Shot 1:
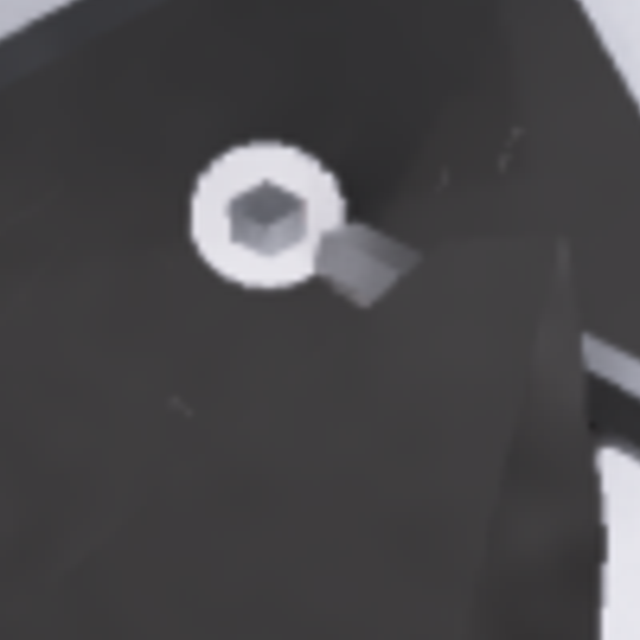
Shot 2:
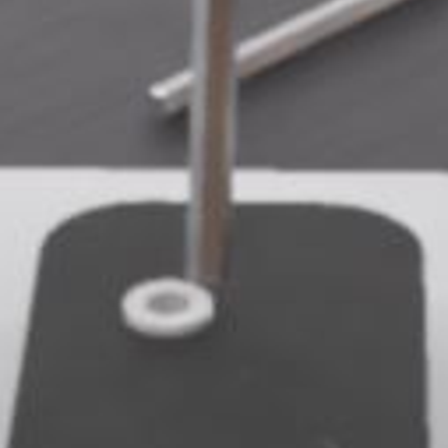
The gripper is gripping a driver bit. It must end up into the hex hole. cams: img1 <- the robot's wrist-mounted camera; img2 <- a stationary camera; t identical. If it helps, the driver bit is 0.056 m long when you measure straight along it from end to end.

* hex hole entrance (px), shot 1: (268, 219)
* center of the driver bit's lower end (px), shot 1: (344, 255)
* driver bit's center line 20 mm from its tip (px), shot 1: (485, 330)
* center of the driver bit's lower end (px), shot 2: (207, 278)
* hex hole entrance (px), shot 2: (168, 303)
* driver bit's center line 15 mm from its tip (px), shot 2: (212, 130)
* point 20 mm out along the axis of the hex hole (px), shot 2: (166, 125)
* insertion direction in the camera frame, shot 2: [0.03, 0.79, 0.62]
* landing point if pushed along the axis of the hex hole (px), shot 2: (207, 289)
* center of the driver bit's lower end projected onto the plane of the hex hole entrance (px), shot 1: (342, 247)
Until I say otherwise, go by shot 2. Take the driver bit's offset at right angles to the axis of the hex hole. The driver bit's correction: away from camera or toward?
Toward the camera.
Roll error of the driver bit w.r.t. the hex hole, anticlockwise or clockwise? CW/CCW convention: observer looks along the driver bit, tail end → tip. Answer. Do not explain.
clockwise
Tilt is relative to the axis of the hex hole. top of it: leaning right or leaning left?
right
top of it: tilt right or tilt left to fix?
left
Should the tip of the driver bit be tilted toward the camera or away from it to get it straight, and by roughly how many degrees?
Away from the camera, 20°
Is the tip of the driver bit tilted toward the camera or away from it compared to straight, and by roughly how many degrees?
Toward the camera, 20°
